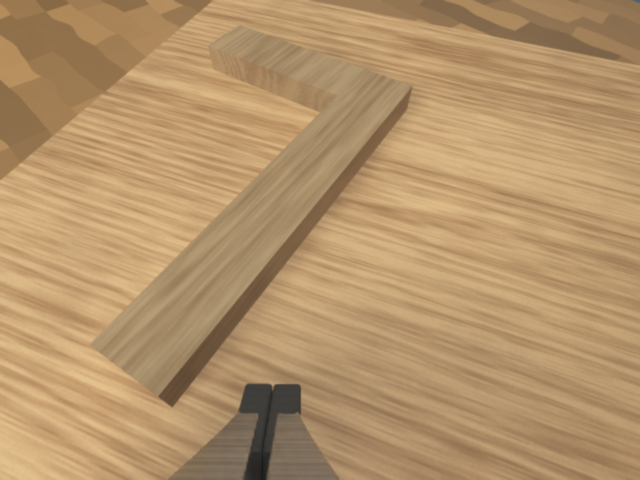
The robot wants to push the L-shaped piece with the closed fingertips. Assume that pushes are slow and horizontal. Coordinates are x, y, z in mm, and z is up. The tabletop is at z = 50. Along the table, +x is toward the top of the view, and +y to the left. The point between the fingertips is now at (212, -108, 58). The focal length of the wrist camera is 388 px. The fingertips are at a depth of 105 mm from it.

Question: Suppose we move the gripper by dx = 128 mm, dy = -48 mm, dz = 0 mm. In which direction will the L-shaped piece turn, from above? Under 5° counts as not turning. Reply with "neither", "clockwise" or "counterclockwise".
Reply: neither
